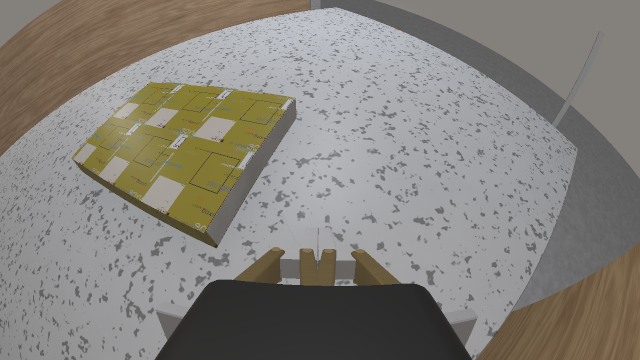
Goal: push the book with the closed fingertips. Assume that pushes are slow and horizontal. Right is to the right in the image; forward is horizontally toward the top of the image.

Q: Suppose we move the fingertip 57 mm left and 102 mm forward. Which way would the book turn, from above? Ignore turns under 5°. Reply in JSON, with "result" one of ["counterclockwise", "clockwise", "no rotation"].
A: {"result": "counterclockwise"}
